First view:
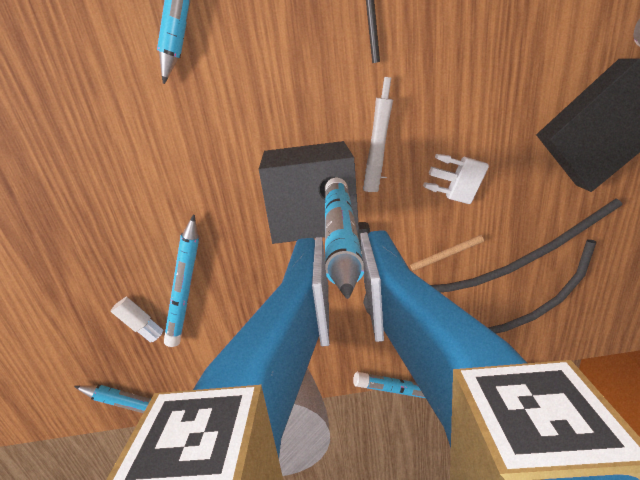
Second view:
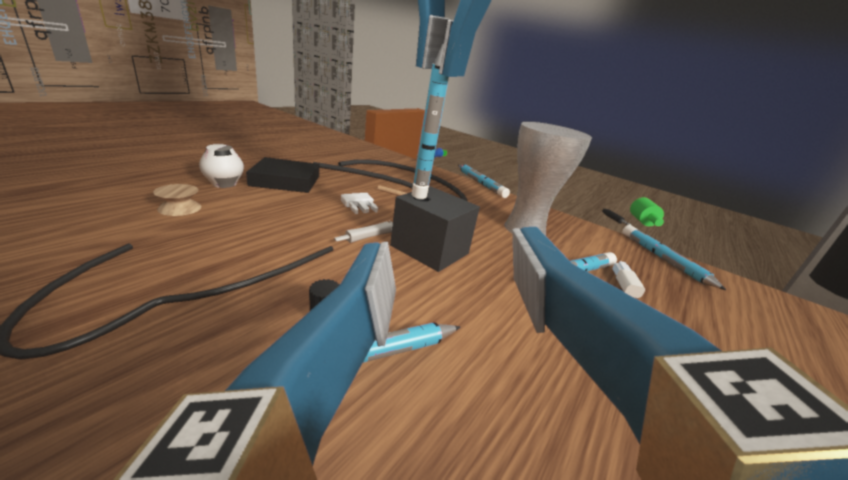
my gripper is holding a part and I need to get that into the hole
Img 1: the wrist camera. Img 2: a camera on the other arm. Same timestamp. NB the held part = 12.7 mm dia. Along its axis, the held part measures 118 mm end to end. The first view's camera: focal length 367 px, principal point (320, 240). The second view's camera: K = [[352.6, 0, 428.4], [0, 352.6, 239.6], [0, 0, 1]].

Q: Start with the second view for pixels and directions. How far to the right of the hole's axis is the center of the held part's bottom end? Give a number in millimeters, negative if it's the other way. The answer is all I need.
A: -2.6
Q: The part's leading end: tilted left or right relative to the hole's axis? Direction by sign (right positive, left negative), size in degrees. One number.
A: -1
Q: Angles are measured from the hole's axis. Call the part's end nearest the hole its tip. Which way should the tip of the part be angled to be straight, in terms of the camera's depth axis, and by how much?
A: Toward the camera, 6°
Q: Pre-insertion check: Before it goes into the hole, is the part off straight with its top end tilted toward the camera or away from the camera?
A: Its top end is tilted 6° toward the camera.
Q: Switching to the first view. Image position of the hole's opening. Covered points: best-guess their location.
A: (331, 189)
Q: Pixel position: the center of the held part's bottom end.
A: (336, 188)
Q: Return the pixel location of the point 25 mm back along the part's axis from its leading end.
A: (337, 200)
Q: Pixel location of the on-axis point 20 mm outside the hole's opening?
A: (335, 201)
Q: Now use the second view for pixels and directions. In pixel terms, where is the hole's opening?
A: (421, 198)
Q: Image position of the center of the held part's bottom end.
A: (419, 195)
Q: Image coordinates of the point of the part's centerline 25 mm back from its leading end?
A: (423, 168)
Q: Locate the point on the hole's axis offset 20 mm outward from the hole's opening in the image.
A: (425, 175)
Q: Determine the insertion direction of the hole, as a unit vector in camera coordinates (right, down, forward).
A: [-0.15, 0.87, 0.47]
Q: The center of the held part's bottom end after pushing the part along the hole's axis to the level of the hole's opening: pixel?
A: (418, 197)
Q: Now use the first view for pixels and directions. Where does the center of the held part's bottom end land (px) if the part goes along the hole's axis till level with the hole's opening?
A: (336, 187)
